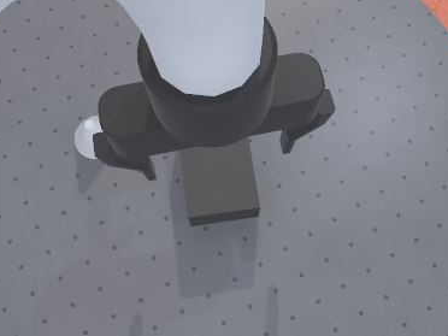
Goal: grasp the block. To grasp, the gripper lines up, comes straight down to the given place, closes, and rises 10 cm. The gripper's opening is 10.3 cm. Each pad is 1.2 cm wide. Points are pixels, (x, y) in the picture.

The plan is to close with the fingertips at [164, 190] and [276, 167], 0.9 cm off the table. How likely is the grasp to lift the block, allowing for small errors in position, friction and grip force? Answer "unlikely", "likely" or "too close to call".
likely
